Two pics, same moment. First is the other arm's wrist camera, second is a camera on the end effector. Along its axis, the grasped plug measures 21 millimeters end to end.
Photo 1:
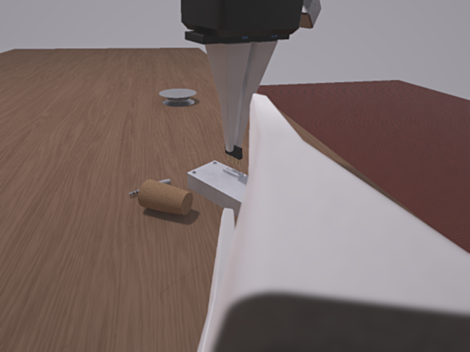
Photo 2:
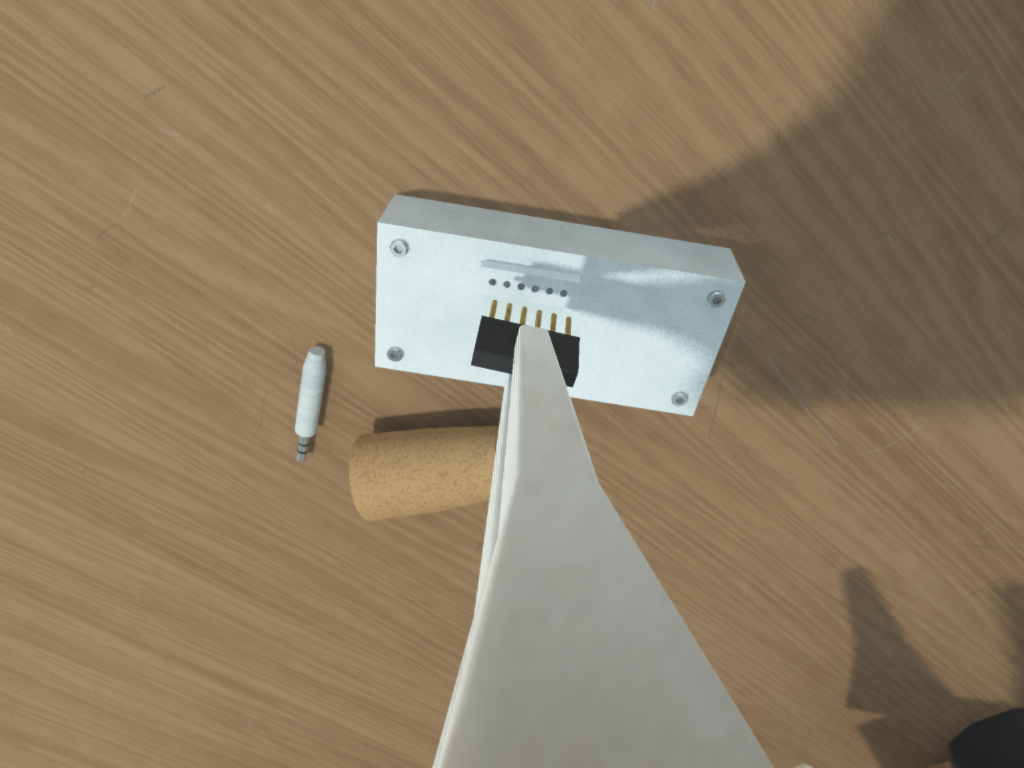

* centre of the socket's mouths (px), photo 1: [233, 171]
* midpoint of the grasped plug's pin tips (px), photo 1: [234, 163]
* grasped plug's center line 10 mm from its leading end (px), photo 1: [233, 154]
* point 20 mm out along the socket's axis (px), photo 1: [233, 154]
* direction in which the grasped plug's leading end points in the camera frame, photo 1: [0.06, 0.83, 0.56]
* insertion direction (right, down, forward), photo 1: [-0.02, 0.86, 0.50]
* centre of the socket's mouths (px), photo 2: [528, 288]
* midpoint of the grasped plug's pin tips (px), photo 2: [531, 310]
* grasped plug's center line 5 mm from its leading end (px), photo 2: [530, 323]
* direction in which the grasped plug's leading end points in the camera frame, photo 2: [0.10, -0.66, 0.74]
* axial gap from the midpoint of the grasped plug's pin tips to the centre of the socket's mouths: 10.6 mm
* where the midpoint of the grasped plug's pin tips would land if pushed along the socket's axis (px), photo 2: [534, 288]
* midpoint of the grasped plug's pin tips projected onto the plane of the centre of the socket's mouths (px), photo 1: [234, 171]
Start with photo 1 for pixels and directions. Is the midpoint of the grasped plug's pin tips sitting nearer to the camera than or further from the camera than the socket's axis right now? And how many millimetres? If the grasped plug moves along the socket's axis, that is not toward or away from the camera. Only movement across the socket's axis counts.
nearer, 0.9 mm
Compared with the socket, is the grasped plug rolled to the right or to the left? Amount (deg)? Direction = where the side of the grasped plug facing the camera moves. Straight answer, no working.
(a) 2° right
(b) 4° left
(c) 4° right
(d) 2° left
b
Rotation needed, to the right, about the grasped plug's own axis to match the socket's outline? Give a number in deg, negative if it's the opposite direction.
4
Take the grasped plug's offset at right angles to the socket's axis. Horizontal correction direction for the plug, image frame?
left
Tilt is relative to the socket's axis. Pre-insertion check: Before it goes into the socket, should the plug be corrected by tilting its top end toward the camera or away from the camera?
Its top end should be tilted 4° away from the camera.
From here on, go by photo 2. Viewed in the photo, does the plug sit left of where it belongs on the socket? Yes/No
No
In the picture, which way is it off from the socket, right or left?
right
